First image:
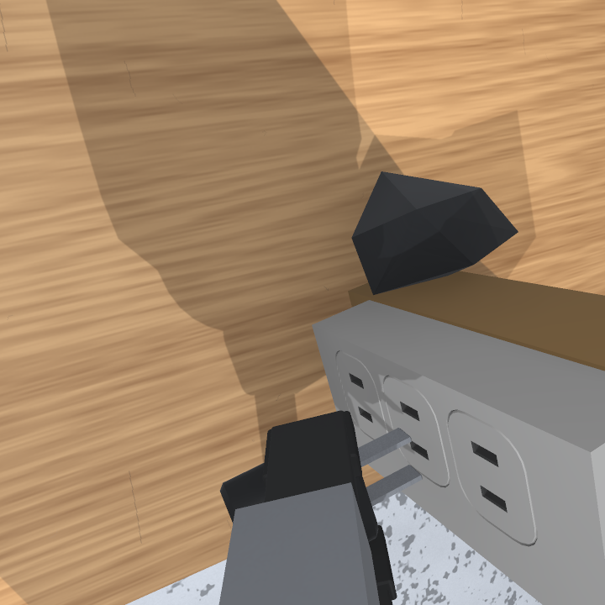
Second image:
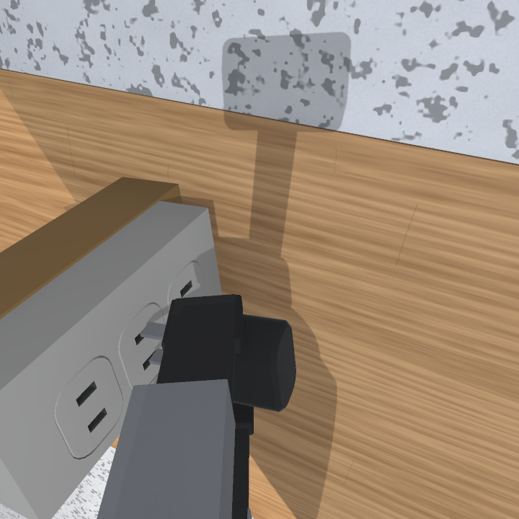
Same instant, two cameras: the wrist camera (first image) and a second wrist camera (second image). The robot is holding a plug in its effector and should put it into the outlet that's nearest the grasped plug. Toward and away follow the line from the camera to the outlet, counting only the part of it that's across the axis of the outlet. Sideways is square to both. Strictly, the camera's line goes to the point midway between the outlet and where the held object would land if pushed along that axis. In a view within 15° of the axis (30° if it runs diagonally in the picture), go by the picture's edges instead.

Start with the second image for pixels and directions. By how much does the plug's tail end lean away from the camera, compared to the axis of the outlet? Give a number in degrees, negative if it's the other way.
2
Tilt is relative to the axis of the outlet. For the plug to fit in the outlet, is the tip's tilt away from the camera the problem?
No
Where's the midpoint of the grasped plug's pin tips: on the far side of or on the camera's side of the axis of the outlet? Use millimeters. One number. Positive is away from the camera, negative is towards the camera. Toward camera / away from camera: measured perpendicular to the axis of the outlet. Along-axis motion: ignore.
-5
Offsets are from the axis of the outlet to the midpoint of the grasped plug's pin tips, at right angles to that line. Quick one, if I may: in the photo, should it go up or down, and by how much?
Down, 2 mm
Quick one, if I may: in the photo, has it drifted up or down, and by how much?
Up, 2 mm
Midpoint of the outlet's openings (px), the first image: (414, 430)
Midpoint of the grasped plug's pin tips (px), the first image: (411, 452)
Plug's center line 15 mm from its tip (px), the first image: (364, 477)
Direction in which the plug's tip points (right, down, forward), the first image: [0.89, -0.37, 0.25]
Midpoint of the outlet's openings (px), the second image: (146, 347)
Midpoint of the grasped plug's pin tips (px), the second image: (148, 342)
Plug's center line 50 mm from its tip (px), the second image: (282, 366)
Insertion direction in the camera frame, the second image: [-0.90, -0.17, 0.40]
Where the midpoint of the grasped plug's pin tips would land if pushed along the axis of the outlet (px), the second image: (141, 340)
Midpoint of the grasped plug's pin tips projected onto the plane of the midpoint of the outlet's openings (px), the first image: (421, 447)
